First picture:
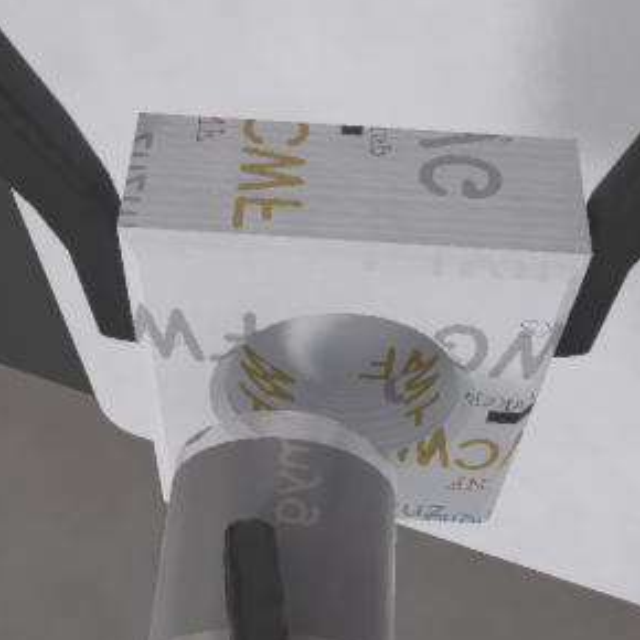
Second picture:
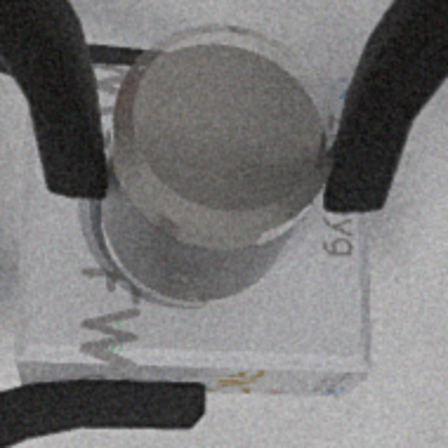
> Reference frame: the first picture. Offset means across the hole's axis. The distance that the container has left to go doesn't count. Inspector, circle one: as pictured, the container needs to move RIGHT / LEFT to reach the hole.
Right
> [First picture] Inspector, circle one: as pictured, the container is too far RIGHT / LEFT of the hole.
Left
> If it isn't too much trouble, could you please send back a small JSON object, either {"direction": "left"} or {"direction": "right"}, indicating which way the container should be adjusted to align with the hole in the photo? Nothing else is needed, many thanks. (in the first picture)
{"direction": "right"}
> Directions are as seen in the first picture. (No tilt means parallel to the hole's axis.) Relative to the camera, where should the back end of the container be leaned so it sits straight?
Toward the camera
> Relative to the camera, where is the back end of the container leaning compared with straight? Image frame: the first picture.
Away from the camera
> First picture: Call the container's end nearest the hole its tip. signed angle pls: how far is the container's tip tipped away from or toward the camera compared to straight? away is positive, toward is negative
-1.9°
